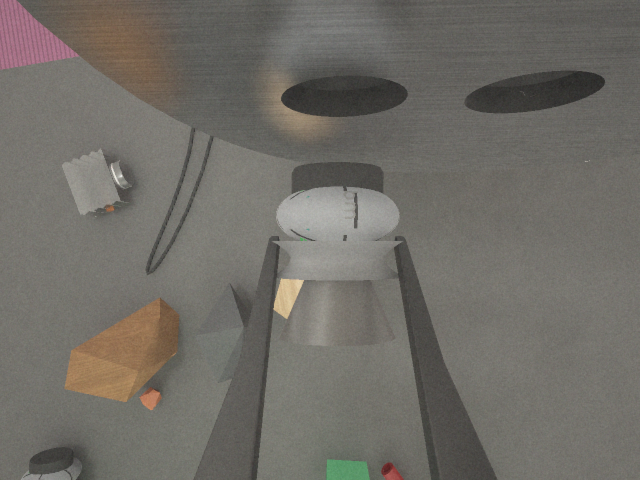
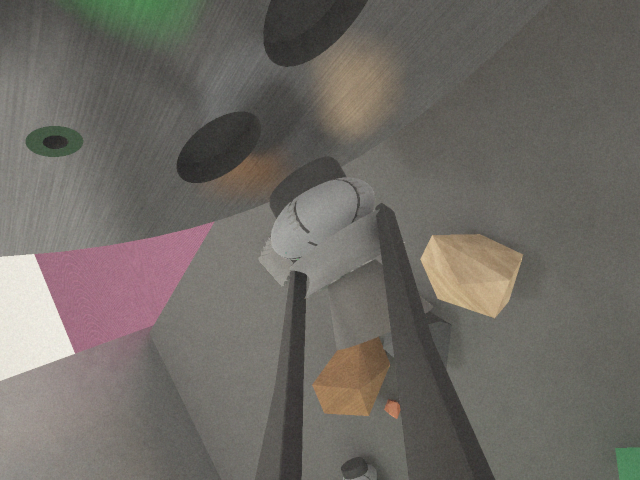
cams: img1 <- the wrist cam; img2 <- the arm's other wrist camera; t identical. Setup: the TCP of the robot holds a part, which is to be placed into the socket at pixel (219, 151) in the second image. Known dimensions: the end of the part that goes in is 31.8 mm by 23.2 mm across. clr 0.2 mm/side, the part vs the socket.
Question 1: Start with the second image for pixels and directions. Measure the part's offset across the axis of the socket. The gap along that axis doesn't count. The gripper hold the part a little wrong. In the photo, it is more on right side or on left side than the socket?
Right side
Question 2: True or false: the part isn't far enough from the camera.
False
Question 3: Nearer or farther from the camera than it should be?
farther
